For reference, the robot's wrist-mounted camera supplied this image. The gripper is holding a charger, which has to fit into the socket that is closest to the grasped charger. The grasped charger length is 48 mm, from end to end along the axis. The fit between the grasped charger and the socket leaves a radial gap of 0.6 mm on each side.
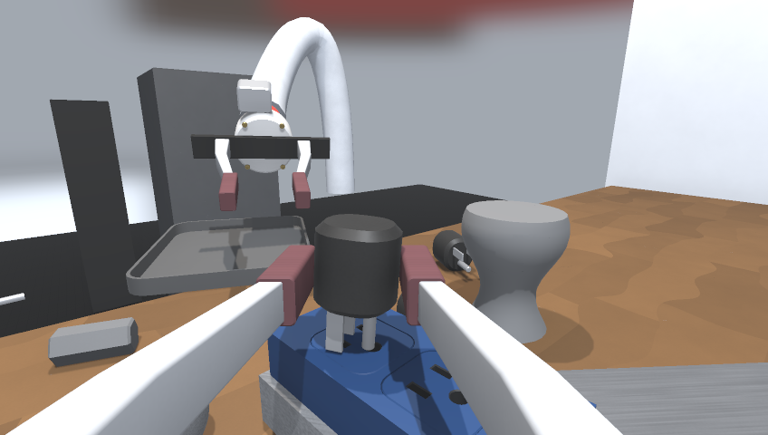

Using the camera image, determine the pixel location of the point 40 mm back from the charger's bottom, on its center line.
[358, 243]

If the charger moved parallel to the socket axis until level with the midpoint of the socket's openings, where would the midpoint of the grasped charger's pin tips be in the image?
[353, 346]

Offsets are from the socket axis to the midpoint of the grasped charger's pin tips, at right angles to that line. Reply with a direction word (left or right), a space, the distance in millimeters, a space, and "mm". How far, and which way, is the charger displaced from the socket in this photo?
left 3.5 mm

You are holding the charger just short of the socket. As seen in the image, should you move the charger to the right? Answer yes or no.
Yes

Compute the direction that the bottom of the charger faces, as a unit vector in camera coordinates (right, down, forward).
[-0.07, 0.97, 0.23]

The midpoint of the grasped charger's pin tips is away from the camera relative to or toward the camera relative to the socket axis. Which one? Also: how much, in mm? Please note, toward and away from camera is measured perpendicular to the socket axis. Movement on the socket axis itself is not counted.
toward, 3.6 mm

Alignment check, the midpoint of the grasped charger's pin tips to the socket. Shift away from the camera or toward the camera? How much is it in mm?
away, 3.6 mm

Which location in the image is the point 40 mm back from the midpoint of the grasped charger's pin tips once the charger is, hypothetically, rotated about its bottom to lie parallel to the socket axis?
[351, 243]

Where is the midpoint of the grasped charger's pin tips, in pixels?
[353, 344]

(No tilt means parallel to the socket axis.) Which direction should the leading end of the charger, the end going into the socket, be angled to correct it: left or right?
right

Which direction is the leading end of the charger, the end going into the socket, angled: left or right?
left

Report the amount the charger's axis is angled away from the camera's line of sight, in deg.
58°

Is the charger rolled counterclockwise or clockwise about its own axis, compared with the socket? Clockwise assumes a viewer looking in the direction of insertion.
counterclockwise

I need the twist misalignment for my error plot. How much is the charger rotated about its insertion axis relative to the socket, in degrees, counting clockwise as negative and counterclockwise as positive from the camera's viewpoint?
29°

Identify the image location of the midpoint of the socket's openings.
[362, 340]
